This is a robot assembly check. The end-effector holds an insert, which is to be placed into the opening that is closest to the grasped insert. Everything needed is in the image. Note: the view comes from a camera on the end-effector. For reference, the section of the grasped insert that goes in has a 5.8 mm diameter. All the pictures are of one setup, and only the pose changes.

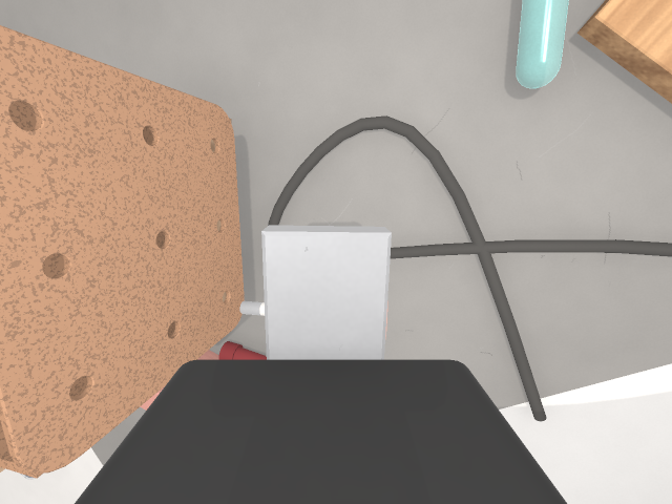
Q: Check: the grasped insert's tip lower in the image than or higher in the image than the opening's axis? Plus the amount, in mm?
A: Lower, 4 mm

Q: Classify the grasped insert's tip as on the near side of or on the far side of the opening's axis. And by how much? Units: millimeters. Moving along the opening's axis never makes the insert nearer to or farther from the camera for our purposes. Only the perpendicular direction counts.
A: Near side, 5 mm

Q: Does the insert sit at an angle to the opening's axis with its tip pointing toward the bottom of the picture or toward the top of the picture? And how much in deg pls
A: Down, 2°
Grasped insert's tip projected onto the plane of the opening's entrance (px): (219, 304)

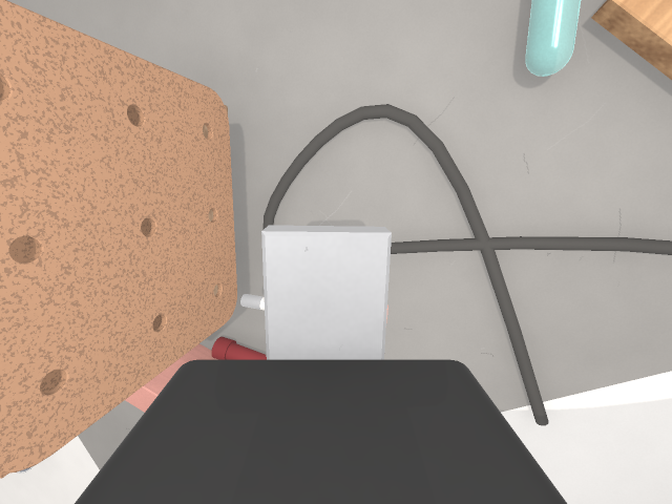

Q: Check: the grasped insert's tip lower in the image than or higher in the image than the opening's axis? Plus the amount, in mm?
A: Lower, 3 mm

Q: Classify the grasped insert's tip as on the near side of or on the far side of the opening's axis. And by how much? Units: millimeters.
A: Far side, 1 mm

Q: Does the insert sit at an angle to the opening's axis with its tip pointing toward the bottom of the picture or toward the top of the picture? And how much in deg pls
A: Up, 2°
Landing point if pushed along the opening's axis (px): (218, 296)

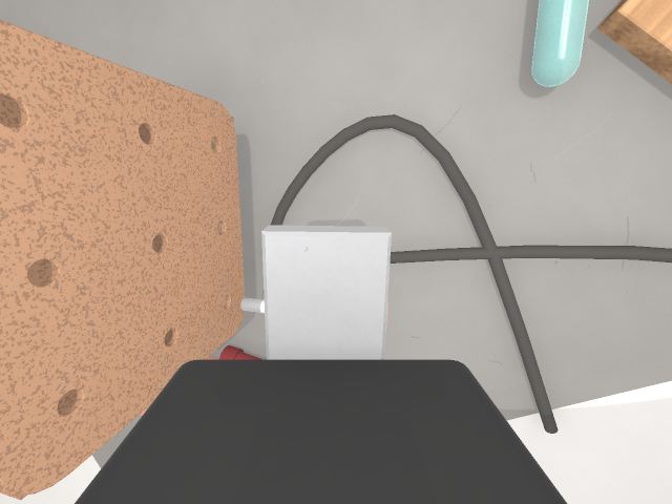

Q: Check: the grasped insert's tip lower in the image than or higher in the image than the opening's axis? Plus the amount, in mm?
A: 0 mm

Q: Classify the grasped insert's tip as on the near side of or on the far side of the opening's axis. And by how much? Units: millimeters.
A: 0 mm

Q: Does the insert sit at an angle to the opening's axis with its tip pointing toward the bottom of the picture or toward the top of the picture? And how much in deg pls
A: 0°
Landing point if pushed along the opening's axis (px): (226, 301)

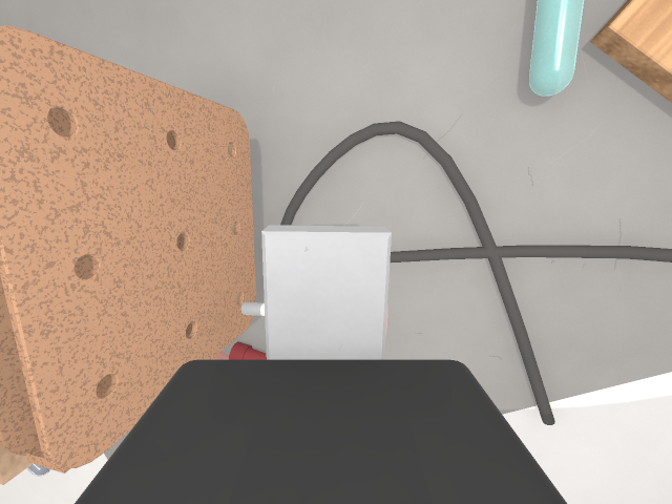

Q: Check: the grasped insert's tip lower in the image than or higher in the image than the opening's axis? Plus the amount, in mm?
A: Lower, 4 mm

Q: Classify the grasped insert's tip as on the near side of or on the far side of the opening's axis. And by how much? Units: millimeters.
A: Near side, 7 mm

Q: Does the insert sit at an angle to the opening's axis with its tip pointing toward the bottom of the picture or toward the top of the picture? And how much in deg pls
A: Down, 3°
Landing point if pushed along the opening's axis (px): (230, 306)

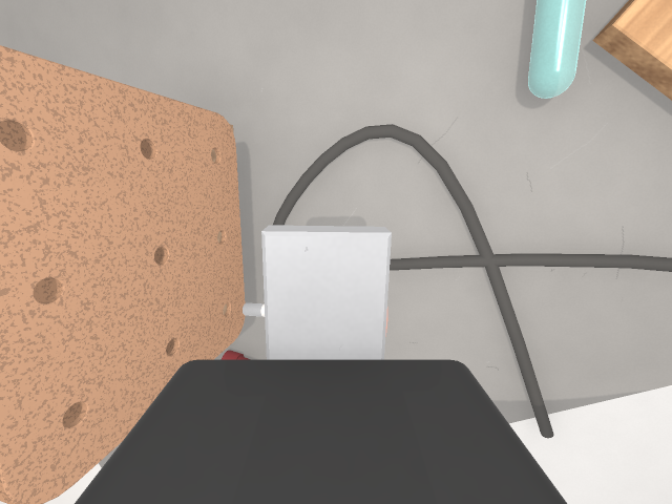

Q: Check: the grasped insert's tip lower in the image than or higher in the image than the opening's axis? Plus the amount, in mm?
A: Higher, 1 mm

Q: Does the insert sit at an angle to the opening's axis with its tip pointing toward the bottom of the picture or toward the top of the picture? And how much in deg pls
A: Down, 3°
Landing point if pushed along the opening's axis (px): (227, 306)

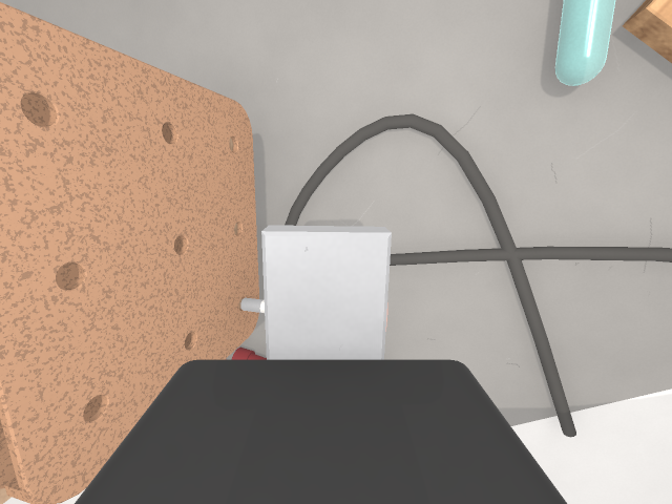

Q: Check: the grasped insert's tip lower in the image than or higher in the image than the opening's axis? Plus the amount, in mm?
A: 0 mm

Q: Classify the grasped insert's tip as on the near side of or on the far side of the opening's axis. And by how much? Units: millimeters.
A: 0 mm

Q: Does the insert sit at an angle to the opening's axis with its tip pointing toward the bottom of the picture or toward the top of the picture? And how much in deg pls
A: 0°
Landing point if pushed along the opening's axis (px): (242, 303)

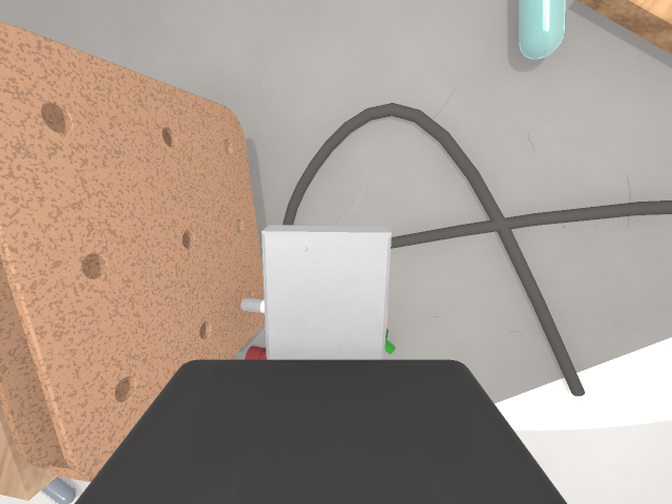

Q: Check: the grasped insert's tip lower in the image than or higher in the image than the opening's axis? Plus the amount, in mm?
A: Lower, 3 mm

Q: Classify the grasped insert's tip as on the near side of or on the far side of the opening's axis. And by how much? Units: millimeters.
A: Near side, 7 mm

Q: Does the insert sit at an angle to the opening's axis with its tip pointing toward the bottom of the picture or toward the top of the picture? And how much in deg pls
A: Up, 6°
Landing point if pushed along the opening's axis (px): (242, 304)

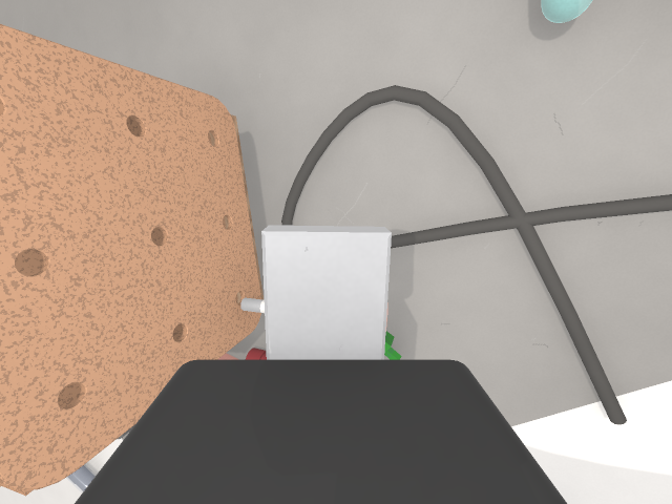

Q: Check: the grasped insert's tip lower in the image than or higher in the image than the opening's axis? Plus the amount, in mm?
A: Lower, 3 mm

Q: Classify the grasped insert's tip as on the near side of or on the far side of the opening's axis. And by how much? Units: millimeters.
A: Far side, 2 mm

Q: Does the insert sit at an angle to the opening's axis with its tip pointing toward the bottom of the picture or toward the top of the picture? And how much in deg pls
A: Up, 4°
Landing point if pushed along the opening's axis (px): (242, 303)
